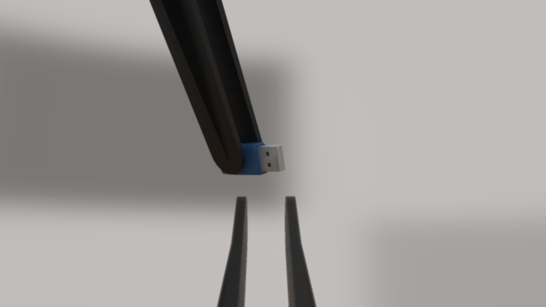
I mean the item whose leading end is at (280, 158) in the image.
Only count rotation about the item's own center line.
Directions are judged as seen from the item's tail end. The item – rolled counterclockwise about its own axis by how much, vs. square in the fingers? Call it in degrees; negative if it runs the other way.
14

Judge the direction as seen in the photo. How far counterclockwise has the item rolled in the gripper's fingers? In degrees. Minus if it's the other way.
-14

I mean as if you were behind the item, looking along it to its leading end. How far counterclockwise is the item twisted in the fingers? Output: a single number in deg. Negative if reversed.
14

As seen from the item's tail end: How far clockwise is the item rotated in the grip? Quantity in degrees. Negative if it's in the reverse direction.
-14
